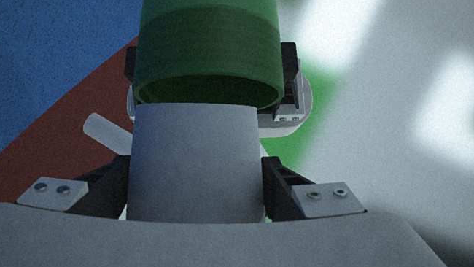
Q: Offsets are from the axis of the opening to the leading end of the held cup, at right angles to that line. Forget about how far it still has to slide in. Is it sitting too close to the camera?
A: Yes
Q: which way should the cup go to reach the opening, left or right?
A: right
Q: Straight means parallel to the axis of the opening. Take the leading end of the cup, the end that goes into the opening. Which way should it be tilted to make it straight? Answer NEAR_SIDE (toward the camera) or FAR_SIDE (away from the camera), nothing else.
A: FAR_SIDE
